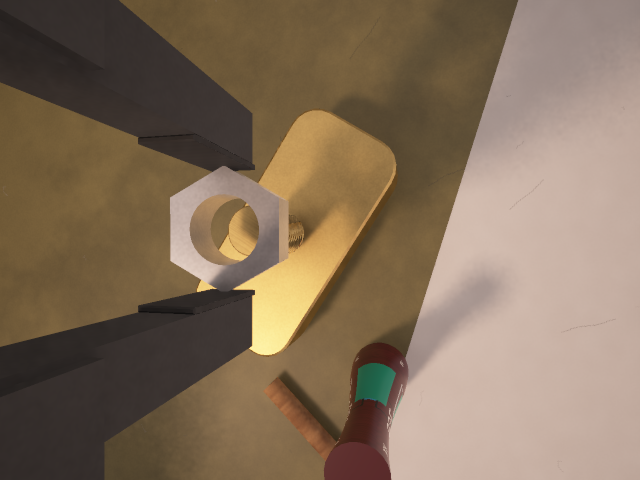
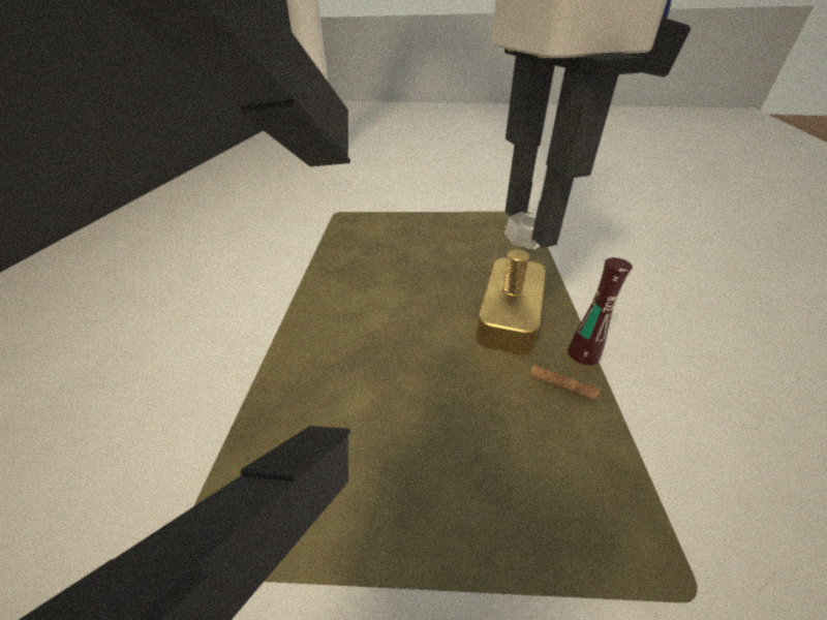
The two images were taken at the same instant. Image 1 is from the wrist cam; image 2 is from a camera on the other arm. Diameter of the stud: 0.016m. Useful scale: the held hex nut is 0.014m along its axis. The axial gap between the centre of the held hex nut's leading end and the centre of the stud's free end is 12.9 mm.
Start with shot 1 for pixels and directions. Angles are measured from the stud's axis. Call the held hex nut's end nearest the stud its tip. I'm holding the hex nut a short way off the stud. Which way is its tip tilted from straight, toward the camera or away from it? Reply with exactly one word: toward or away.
away
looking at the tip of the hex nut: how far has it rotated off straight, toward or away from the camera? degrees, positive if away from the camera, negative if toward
+7.7°
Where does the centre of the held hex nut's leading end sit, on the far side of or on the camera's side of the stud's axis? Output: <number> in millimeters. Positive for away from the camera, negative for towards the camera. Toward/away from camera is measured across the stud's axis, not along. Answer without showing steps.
-2.3
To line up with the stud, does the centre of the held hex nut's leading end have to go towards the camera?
No
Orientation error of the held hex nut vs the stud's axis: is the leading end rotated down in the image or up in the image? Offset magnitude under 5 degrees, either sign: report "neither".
neither
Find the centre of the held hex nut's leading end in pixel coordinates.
[240, 229]
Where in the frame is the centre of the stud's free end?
[251, 230]
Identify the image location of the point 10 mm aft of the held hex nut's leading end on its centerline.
[229, 229]
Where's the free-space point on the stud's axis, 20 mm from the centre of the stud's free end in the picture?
[220, 228]
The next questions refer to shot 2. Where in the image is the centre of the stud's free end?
[518, 254]
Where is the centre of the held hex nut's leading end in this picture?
[524, 238]
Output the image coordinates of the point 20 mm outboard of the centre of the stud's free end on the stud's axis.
[523, 230]
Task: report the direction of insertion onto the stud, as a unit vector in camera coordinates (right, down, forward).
[0.02, 0.77, 0.64]
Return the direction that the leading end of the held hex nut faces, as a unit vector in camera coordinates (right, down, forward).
[-0.11, 0.75, 0.65]
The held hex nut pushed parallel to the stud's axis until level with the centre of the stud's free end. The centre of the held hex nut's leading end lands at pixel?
[521, 254]
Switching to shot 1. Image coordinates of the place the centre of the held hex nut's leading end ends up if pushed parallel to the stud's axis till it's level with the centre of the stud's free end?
[258, 231]
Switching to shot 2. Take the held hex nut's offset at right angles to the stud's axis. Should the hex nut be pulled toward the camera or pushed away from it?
pulled
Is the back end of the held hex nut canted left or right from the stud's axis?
Right
